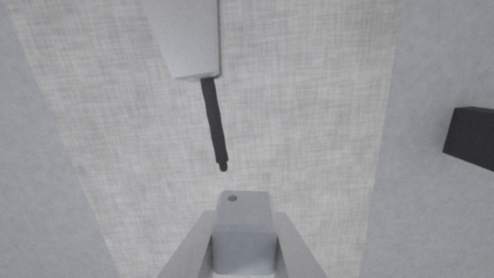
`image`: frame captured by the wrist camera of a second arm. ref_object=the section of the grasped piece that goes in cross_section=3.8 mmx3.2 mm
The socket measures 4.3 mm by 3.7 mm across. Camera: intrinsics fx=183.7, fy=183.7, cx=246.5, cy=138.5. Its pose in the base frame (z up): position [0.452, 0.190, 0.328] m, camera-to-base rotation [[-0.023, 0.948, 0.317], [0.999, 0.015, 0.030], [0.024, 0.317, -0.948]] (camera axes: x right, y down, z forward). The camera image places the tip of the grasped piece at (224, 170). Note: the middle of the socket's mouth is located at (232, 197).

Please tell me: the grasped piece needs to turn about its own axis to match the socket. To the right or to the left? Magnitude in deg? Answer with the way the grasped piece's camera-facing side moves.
Can't tell exactly from this view: somewhere between 21° left and 19° right. A closer look or another angle would help.

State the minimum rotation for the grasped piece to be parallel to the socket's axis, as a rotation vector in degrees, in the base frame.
[0, 6, -10]

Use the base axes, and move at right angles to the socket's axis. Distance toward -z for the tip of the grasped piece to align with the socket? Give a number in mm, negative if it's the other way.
-9.2

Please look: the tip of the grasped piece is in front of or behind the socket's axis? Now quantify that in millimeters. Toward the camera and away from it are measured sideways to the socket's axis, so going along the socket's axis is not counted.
behind, 9.4 mm

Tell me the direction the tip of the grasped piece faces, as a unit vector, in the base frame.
[0.98, 0.17, 0.10]

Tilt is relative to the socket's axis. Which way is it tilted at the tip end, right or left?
right

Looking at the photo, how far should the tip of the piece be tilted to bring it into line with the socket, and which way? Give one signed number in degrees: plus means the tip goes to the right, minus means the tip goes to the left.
-9°

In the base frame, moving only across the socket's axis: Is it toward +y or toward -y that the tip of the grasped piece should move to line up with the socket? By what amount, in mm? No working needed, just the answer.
+y, 3.9 mm

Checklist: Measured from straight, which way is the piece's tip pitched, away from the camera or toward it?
The tip is pitched 7° toward the camera.

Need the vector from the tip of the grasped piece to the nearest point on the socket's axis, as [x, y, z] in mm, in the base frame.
[0.1, 3.9, 9.2]

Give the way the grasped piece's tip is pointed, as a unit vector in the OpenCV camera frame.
[0.15, 0.96, 0.22]

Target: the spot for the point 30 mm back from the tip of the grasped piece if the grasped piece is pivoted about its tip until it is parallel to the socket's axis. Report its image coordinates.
(223, 100)

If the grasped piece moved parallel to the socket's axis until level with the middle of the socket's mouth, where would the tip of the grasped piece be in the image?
(224, 185)
